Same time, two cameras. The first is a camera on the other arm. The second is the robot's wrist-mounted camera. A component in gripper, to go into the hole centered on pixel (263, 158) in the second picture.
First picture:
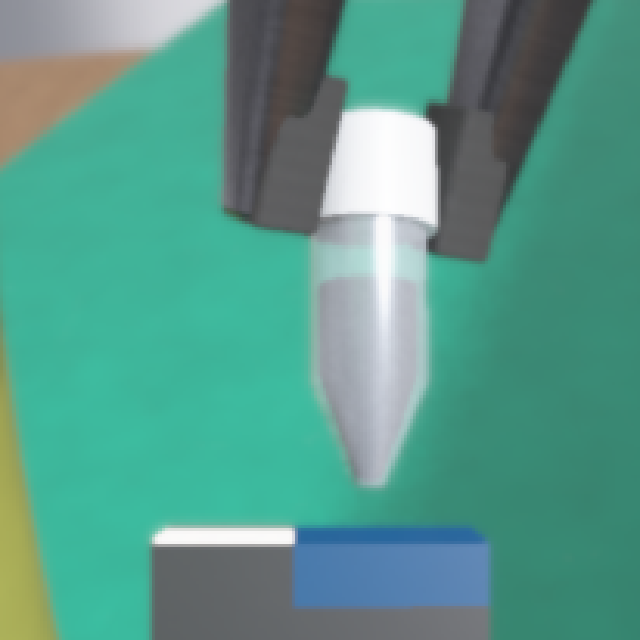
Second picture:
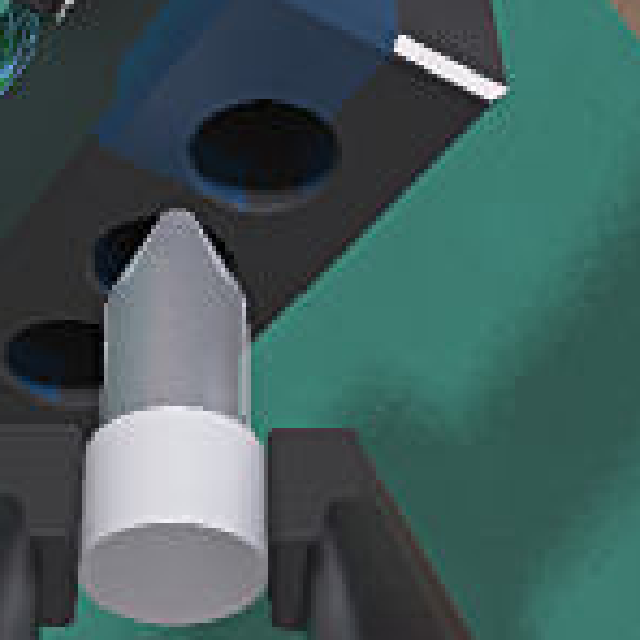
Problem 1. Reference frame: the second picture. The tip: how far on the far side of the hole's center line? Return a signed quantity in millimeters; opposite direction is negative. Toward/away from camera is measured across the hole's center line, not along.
3.2

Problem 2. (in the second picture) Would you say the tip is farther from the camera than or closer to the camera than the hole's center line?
farther

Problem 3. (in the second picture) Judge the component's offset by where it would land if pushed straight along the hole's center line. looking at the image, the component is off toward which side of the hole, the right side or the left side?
the left side

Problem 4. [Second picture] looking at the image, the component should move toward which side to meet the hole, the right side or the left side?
the right side
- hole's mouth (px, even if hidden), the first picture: (322, 532)
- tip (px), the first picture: (368, 487)
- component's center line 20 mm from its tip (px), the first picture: (368, 310)
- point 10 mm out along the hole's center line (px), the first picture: (322, 438)
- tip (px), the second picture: (177, 220)
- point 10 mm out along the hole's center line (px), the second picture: (265, 231)
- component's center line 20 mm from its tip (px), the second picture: (175, 380)
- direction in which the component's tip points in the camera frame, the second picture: [0.00, -0.64, 0.77]
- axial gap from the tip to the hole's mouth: 5.3 mm
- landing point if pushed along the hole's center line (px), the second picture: (178, 182)
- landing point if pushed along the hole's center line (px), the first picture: (369, 534)
